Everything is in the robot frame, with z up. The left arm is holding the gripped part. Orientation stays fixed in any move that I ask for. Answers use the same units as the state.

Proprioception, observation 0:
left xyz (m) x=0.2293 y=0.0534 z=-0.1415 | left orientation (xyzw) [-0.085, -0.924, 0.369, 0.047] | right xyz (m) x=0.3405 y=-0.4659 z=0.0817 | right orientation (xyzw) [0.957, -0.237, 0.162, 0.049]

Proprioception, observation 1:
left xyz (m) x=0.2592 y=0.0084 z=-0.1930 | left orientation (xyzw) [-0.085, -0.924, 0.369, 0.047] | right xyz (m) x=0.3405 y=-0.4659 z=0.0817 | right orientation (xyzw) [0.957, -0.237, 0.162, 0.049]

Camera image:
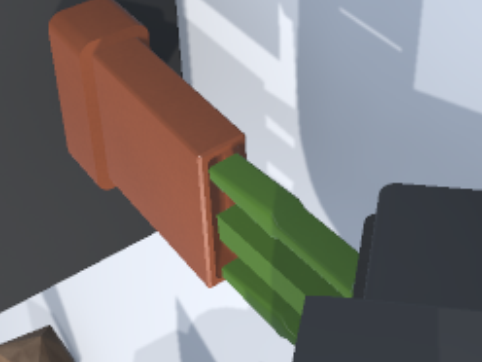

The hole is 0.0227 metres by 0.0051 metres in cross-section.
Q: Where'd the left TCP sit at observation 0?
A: x=0.2293 y=0.0534 z=-0.1415
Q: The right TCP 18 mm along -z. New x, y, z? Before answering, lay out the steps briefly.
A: Now at x=0.3405 y=-0.4659 z=0.0817
Move by x=0.0000 y=0.0000 z=-0.0180
x: 0.3405 + 0.0000 = 0.3405
y: -0.4659 + 0.0000 = -0.4659
z: 0.0817 - 0.0180 = 0.0637
Answer: x=0.3405 y=-0.4659 z=0.0637
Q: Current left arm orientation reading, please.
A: [-0.085, -0.924, 0.369, 0.047]
